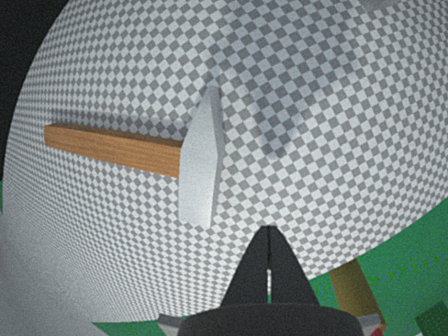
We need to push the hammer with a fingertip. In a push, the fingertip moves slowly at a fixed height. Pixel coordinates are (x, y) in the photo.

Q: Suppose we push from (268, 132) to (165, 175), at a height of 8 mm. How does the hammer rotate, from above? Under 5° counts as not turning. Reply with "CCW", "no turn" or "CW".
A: no turn
